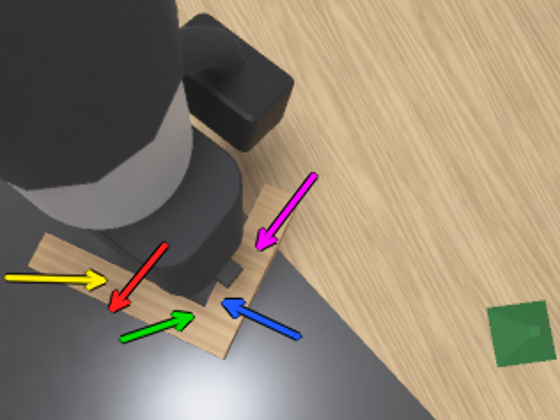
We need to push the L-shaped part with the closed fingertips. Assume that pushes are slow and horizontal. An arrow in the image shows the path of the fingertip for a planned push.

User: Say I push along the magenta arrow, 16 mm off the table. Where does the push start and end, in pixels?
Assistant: From (313, 175) to (259, 246)

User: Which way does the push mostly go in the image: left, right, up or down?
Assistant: down

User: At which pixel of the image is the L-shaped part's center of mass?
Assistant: (183, 281)

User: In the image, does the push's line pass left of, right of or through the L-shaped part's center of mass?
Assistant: Right of it

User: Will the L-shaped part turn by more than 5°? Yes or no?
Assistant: Yes
